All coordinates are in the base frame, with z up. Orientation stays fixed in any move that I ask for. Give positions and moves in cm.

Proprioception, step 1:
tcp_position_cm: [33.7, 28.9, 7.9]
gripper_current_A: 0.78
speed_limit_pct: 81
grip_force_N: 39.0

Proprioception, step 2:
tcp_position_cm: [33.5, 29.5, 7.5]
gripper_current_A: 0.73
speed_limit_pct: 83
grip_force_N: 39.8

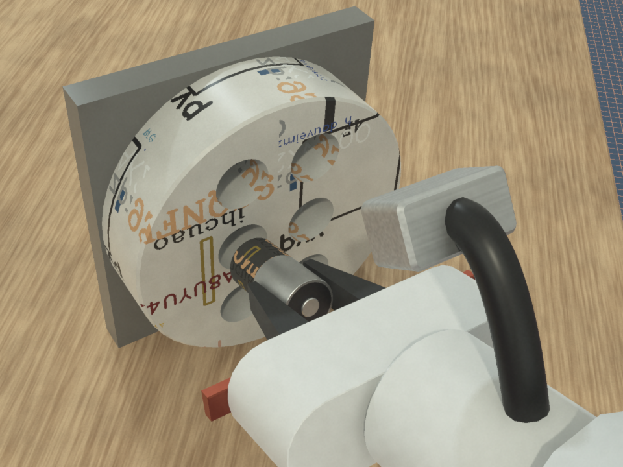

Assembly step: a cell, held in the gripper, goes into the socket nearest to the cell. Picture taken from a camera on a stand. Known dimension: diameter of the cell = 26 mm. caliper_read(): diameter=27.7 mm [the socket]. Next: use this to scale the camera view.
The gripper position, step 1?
[33.7, 28.9, 7.9]
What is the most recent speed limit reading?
83%
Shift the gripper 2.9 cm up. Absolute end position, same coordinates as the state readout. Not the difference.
[33.5, 29.5, 10.4]
